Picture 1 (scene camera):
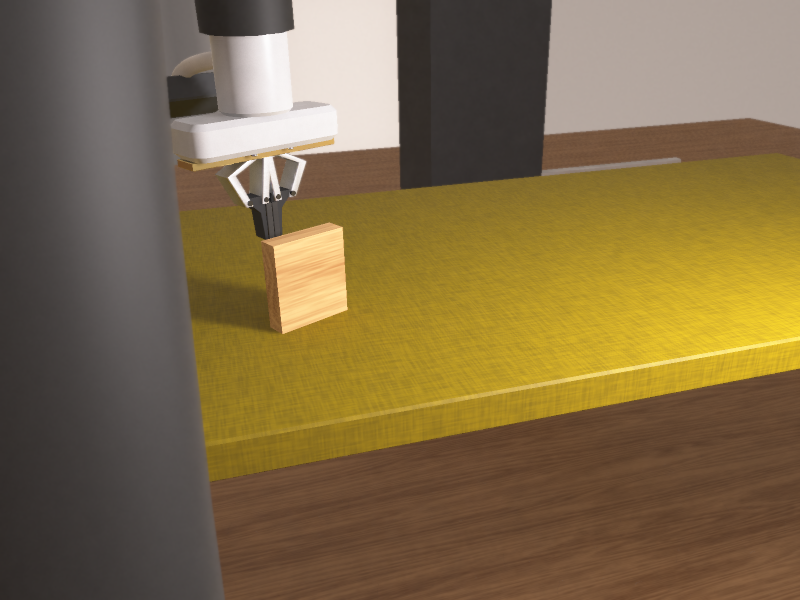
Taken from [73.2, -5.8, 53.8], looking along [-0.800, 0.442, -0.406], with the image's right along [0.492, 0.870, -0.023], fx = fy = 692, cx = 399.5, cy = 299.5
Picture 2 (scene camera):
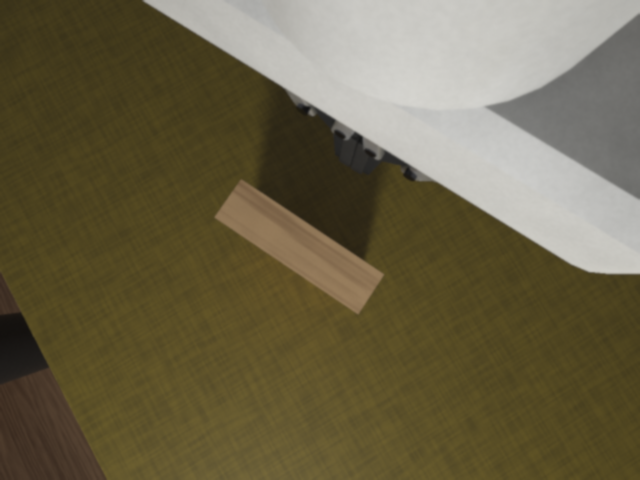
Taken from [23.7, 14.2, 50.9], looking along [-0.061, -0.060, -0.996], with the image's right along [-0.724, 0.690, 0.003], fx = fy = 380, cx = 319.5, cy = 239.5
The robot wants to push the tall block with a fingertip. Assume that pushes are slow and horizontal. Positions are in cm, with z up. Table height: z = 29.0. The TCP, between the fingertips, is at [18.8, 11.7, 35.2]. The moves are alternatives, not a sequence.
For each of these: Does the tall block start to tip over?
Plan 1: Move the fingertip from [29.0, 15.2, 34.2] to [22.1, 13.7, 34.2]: Yes
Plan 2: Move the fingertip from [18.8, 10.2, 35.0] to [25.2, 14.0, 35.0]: Yes
